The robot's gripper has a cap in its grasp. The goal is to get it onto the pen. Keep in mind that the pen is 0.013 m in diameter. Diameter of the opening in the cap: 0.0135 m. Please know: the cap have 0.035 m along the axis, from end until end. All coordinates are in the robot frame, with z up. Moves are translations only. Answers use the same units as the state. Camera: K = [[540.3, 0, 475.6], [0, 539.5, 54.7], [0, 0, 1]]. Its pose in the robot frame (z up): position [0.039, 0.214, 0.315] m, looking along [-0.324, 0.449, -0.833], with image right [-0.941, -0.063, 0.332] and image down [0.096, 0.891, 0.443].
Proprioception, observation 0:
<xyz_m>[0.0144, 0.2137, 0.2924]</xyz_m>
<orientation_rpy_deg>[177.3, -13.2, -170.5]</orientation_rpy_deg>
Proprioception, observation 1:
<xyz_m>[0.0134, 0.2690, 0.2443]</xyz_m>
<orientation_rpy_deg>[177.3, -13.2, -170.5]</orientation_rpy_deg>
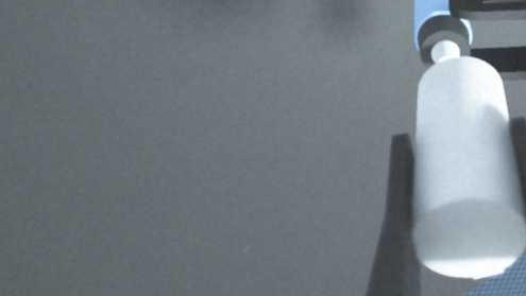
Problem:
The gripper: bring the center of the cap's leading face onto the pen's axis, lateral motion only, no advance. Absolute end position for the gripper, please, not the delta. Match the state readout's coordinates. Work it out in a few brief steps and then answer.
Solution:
Now at [0.0134, 0.2690, 0.2443]
Move by [0.0015, 0.0033, -0.0003]
x: 0.0134 + 0.0015 = 0.0149
y: 0.2690 + 0.0033 = 0.2723
z: 0.2443 - 0.0003 = 0.2440
Final answer: [0.0149, 0.2723, 0.2440]
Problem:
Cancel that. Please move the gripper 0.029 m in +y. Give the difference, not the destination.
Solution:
[0.0000, 0.0290, 0.0000]
